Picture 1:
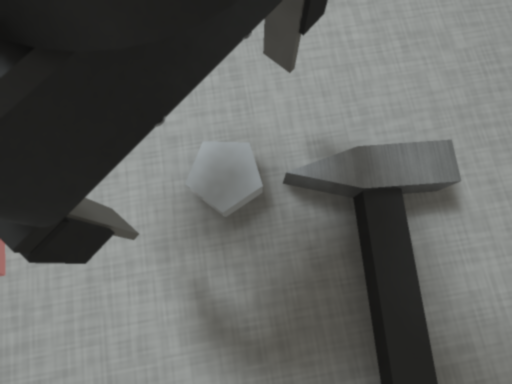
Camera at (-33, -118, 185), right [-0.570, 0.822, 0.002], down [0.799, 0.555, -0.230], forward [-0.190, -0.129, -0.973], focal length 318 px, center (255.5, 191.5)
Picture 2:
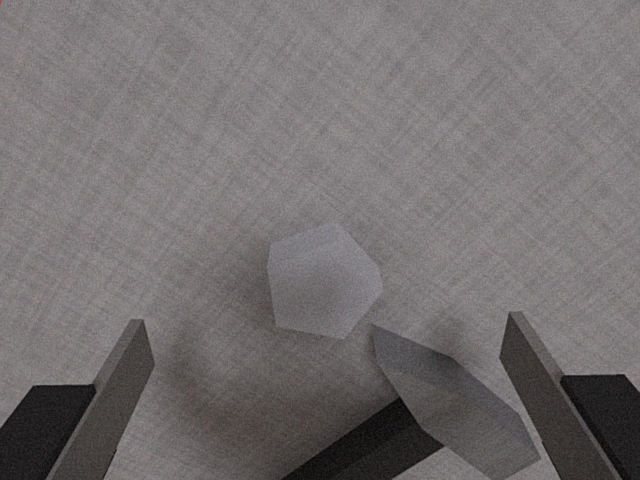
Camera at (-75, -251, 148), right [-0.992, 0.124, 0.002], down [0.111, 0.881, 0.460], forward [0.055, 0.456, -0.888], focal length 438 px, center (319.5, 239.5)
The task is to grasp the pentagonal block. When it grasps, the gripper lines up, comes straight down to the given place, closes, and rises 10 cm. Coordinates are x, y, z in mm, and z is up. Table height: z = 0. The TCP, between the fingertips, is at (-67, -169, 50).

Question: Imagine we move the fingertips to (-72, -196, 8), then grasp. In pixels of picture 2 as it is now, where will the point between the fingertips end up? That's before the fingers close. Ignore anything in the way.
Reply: (331, 193)

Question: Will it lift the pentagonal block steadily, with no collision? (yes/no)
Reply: no

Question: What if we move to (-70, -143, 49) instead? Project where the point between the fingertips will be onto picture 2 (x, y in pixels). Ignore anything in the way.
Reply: (346, 399)

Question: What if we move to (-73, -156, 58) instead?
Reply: (353, 390)
